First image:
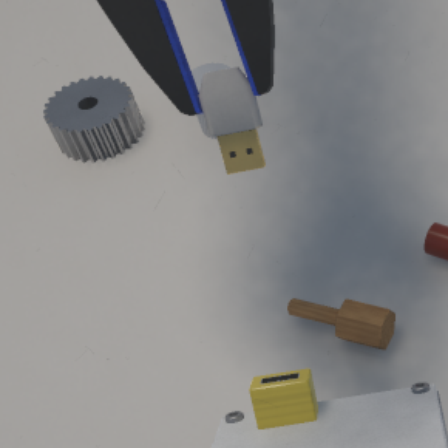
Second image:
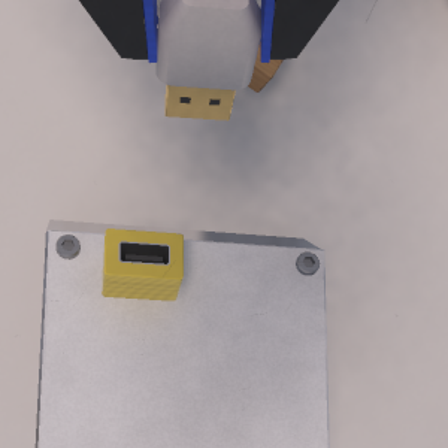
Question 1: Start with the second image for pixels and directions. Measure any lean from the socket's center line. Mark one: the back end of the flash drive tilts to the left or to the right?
left
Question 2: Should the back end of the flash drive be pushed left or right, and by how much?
Right, 3°
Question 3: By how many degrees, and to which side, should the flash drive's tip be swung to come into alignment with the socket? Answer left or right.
3 degrees, left
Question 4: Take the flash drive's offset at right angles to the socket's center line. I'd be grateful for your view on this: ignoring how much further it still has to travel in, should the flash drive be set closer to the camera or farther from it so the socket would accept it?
farther
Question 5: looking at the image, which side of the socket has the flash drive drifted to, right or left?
right
